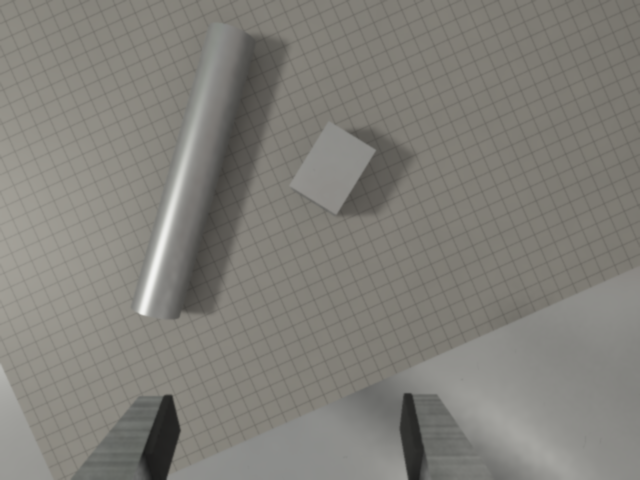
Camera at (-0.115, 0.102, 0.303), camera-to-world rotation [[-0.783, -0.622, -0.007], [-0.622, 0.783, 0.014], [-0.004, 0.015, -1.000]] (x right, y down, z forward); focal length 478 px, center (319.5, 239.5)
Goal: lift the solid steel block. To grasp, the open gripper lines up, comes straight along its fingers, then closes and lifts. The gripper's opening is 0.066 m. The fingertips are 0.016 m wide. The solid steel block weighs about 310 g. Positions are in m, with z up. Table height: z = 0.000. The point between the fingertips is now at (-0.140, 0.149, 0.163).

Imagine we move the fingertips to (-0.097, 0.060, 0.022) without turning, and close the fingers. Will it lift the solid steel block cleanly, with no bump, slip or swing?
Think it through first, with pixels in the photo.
Open fingertips: (285, 157) and (397, 157)
Their height above the table: 0.022 m
Way in: clear.
The fingers overlap it by 0.012 m from their tips.
Width at the pads: 0.045 m
Once gripped, the pads press on it about 5° from head-on.
Weight: about 310 g
Center of mass: (332, 171)
The pads can hold that.
Answer: Yes.
